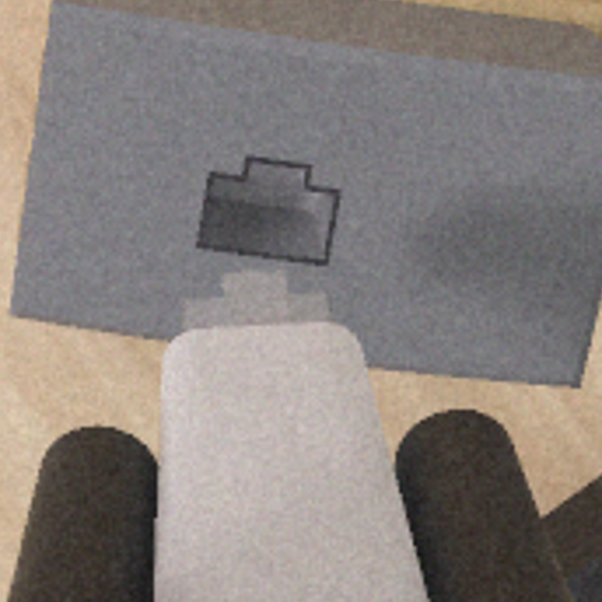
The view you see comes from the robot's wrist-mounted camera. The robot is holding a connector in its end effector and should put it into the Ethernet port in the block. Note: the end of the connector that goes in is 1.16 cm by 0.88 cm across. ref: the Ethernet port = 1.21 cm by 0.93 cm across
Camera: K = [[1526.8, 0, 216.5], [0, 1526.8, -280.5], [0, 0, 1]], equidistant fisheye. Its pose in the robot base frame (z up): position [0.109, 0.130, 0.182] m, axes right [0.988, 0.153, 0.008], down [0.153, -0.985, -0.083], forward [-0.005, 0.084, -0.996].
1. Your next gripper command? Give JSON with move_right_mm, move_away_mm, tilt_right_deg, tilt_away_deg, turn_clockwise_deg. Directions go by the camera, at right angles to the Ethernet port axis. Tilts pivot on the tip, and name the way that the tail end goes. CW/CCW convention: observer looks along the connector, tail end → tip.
{"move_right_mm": 1.7, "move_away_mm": 0.3, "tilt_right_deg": -1, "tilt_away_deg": 0, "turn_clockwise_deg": 11}
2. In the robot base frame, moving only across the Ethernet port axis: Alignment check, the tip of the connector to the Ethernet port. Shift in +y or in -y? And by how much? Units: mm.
0.1 mm +y
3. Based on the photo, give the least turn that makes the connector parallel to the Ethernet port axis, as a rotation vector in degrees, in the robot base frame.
[0, -1, 0]
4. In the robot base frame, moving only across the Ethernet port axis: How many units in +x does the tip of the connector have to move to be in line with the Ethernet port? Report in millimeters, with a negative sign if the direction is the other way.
1.8
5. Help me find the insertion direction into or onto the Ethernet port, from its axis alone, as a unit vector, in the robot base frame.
[0.00, 0.10, -1.00]
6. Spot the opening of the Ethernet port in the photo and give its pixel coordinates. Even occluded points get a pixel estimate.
(268, 219)
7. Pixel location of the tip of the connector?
(255, 331)
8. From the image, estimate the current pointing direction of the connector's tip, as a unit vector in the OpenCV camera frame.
[-0.02, -0.02, 1.00]
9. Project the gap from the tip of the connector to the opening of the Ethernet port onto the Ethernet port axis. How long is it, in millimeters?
28.4 mm
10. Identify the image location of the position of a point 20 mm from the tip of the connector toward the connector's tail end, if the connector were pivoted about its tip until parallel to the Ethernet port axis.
(260, 443)
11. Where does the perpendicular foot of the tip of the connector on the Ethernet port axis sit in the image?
(277, 332)
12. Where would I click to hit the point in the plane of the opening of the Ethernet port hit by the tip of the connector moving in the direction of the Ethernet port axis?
(251, 218)
